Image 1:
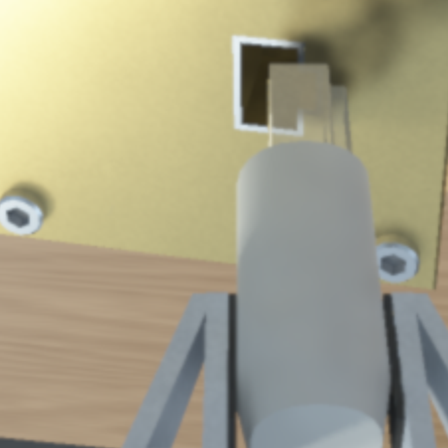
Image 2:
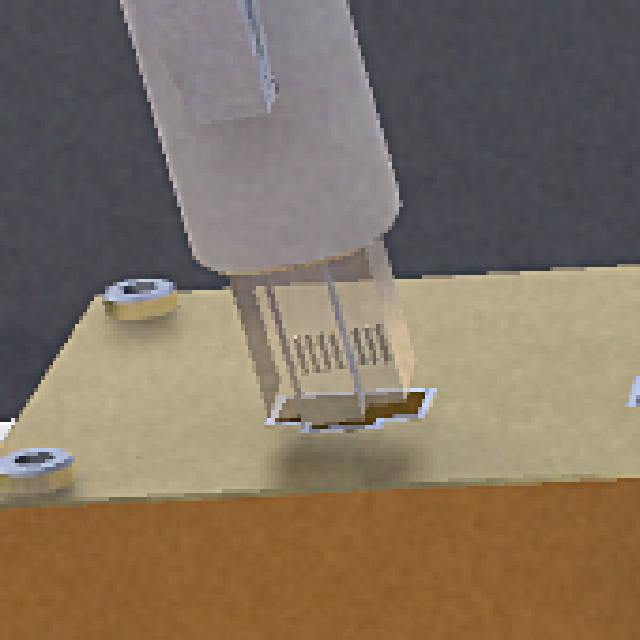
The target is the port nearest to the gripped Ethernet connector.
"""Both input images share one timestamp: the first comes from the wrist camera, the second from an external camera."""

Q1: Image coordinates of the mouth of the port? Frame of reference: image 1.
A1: (268, 86)
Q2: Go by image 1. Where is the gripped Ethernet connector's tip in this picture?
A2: (297, 100)
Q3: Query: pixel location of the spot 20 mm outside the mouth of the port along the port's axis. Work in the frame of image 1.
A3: (235, 194)
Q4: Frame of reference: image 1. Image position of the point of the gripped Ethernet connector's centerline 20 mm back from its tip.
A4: (304, 230)
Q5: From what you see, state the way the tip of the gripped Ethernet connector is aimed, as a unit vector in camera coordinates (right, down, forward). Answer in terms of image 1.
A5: [0.00, -0.62, 0.79]
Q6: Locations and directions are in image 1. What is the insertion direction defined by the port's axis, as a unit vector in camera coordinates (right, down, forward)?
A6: [0.20, -0.52, 0.83]
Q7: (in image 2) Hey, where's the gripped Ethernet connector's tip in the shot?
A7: (343, 392)
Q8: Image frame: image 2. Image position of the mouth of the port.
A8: (351, 407)
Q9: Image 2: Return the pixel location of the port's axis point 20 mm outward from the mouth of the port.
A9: (325, 174)
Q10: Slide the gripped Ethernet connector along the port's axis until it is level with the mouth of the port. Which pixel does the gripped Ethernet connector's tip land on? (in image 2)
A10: (346, 421)
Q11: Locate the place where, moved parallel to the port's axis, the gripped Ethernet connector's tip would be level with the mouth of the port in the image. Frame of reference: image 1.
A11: (300, 89)
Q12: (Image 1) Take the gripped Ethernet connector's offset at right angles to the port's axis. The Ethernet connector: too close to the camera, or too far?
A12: Too close
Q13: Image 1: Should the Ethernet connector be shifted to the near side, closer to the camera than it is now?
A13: No
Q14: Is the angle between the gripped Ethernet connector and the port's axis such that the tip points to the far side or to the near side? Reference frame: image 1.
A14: near side
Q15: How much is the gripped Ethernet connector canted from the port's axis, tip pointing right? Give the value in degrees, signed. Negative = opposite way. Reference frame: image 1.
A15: -12
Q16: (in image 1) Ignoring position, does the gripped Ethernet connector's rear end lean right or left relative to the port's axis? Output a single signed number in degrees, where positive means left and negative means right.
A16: -12
